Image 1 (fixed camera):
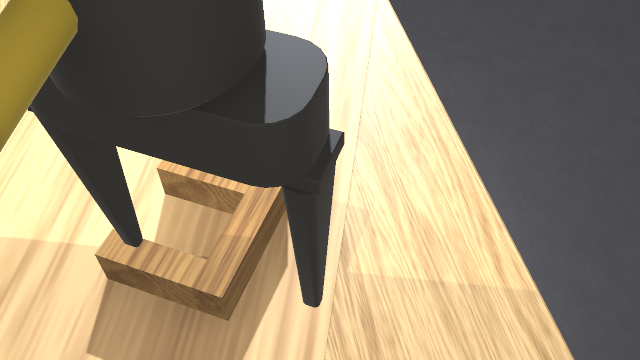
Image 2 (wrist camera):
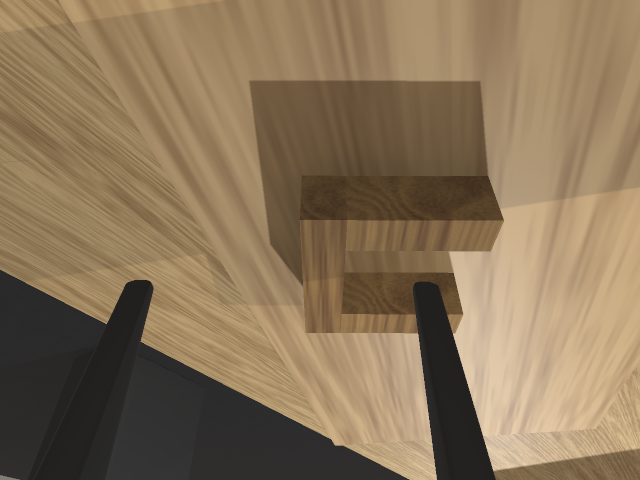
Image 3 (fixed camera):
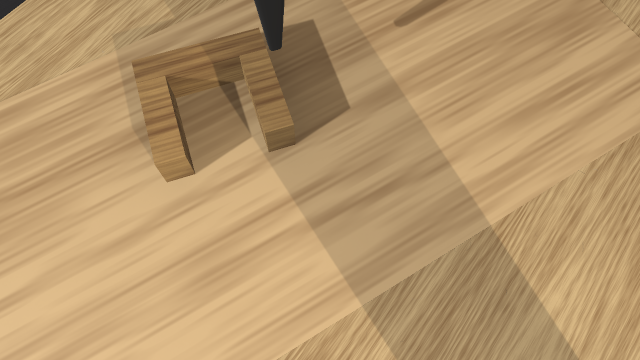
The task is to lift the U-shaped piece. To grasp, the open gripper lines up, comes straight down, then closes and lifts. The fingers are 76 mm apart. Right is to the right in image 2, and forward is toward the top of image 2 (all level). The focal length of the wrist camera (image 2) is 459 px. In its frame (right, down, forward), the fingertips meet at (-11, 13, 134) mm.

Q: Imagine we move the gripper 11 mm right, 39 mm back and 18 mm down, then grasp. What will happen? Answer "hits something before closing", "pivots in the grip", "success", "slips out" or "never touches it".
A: never touches it

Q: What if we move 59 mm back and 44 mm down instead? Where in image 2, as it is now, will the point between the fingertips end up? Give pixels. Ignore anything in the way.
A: (296, 283)
